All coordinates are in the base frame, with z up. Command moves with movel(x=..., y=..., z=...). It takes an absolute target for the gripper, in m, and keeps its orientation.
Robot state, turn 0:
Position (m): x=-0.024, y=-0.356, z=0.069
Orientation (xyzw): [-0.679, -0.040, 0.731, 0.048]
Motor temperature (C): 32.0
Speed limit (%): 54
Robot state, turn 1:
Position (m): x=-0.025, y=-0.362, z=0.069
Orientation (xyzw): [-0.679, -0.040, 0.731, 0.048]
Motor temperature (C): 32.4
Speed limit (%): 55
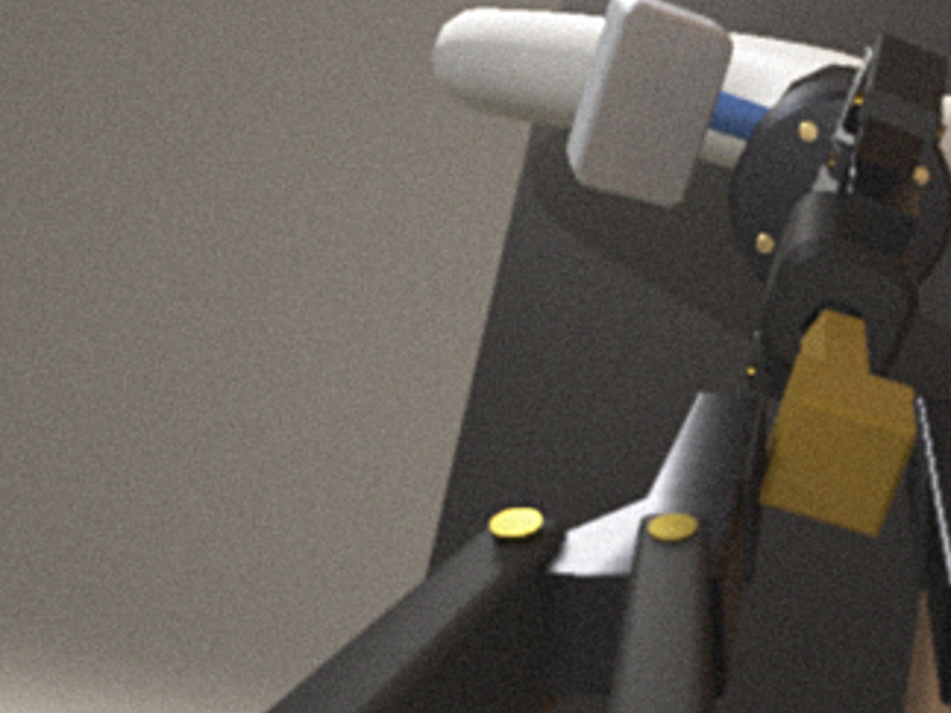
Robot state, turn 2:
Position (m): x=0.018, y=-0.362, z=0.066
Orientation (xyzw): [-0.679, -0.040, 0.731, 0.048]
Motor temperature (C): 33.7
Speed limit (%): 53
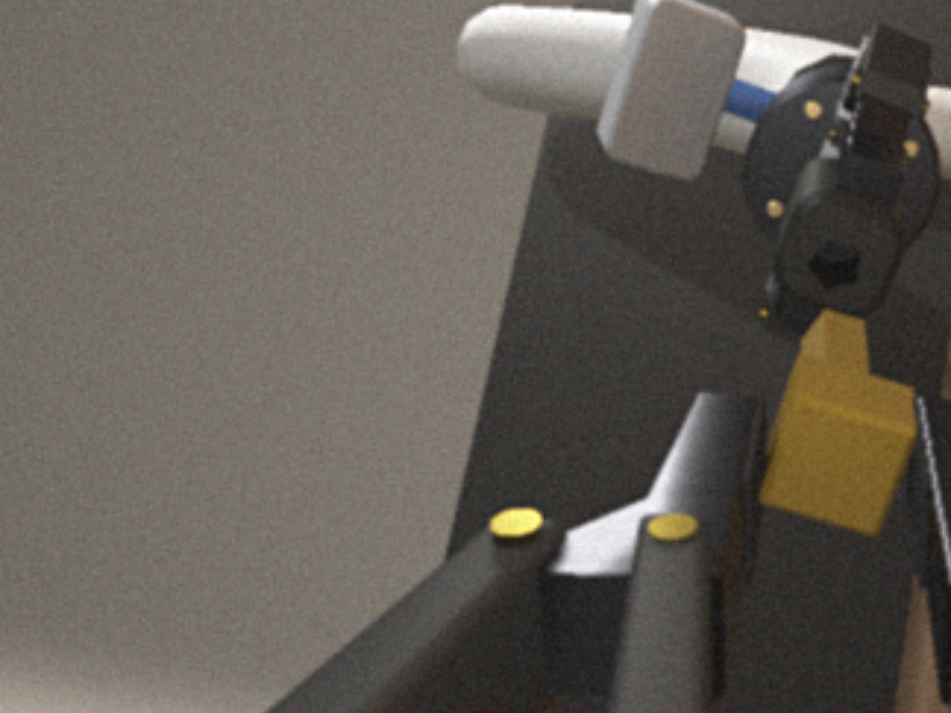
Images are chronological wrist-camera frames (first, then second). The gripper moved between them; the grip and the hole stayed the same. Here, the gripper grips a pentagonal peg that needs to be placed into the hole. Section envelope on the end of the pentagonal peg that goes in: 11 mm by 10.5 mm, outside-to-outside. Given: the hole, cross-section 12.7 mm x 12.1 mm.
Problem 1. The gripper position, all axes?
x=0.018, y=-0.362, z=0.066
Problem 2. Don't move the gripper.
movel(x=0.018, y=-0.362, z=0.066)
